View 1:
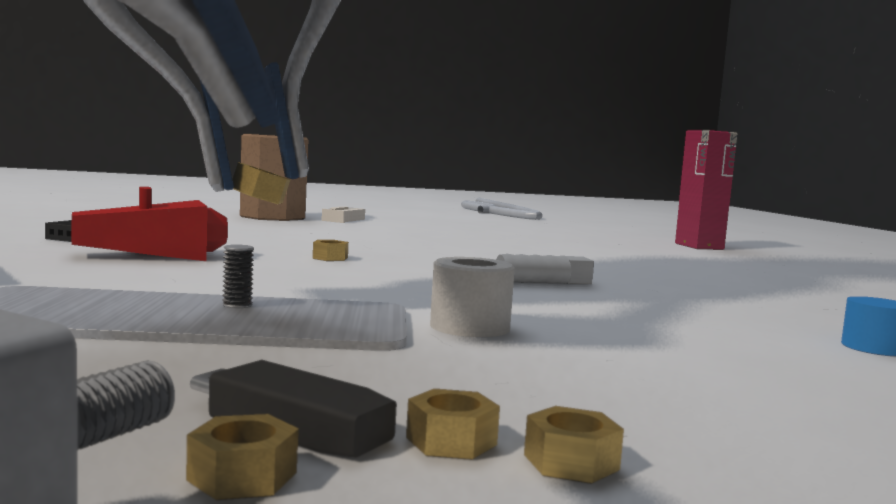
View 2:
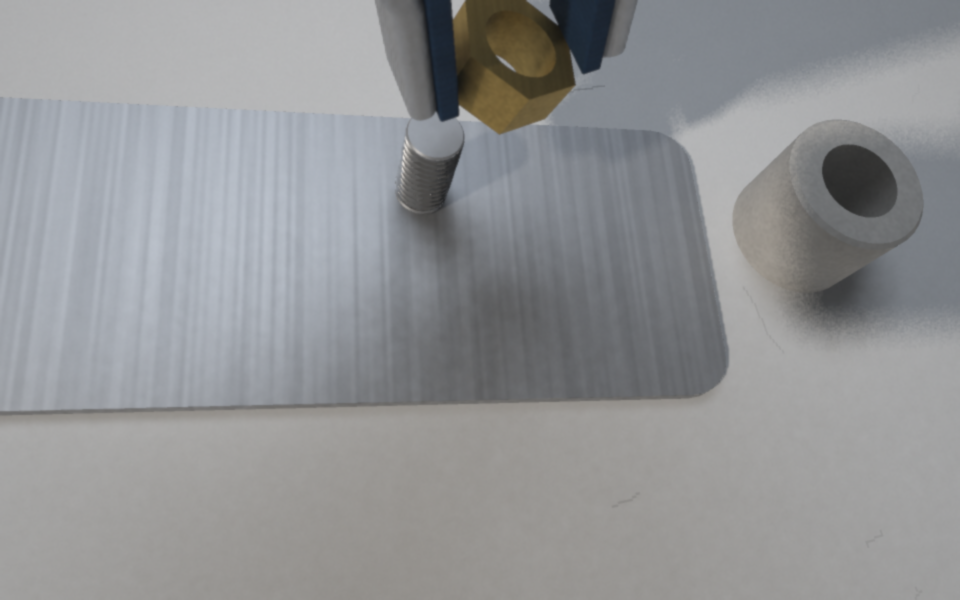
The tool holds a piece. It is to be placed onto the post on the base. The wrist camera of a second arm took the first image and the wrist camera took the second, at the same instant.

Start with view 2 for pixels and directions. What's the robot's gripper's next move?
Tilt the piece's top 14.2° to the left and 7.9° nearer to the camera, pivoting on its lower end. Move the piece 0.0047 m to the left. Then slide it straight on.
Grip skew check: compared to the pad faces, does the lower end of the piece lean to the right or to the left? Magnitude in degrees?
28.4° left
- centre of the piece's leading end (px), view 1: [256, 196]
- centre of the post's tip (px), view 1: [238, 246]
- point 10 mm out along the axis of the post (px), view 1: [239, 208]
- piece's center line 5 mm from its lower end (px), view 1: [262, 177]
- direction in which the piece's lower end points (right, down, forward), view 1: [-0.33, 0.94, 0.05]
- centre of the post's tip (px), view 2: [435, 133]
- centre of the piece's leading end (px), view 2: [491, 82]
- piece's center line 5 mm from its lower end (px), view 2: [513, 54]
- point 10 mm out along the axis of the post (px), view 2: [447, 86]
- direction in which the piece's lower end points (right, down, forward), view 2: [-0.45, 0.39, 0.80]
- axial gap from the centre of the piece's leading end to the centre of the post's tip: 0.0136 m
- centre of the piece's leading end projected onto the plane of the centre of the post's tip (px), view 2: [470, 145]
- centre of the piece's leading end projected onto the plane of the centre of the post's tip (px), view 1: [255, 248]
